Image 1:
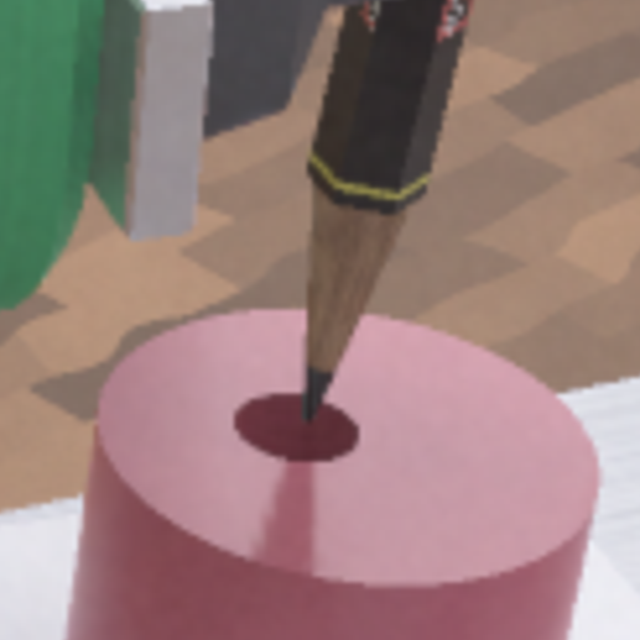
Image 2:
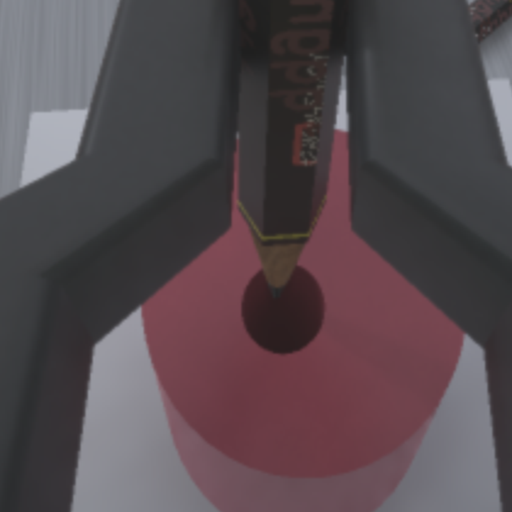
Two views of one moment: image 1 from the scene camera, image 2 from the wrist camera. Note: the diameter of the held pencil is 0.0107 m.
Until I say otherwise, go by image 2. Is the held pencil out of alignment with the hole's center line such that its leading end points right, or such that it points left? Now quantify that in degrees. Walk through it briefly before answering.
Leading end at [276, 294]
50 mm back along its center line: [289, 83]
If it were straight, that would be at [280, 110]
The difference has a component of 7.9 px right
At about 9.92 px/mm, that's 7.9 / 9.92 = 0.8 mm
Its upper end leans asin(0.8 / 50) = 1° that way, so its leading end points left
Answer: Left, 1 degree

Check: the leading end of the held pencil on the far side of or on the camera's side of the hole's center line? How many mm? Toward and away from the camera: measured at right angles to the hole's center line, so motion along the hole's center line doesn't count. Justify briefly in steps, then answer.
Image 2: leading end at [276, 294], hole at [283, 306]
Image 1: leading end at [307, 418], hole at [296, 427]
Let g be the gap along the axis, d the offset away from image 2's camera, and s the offset to the right in image 2
s ≈ -1.0 mm
In image 2 it looks 1.4 mm out along the axis: 0.31 g + 0.95 d + 0.01 s = 1.4
In image 1 it looks 1.0 mm out along the axis: 0.85 g + 0.23 d - 0.48 s = 1.0
Solving: g = 0.2 mm, d = 1.4 mm
Answer: Far side, 1.4 mm

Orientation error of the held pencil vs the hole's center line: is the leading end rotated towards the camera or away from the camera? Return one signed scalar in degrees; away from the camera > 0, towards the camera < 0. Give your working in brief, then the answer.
If it were straight, the held pencil would be seen about 19° from end-on
It's seen about 22° from end-on
Its upper end leans 22 - 19 = 3° away from the camera, so its leading end points towards the camera
Answer: -3
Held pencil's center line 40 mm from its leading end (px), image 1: [401, 35]
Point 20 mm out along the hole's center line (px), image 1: [328, 238]
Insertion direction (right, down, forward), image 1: [-0.04, 0.83, 0.56]
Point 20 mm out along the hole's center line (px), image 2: [285, 247]
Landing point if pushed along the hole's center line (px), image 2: [276, 295]
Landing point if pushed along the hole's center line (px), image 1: [307, 420]
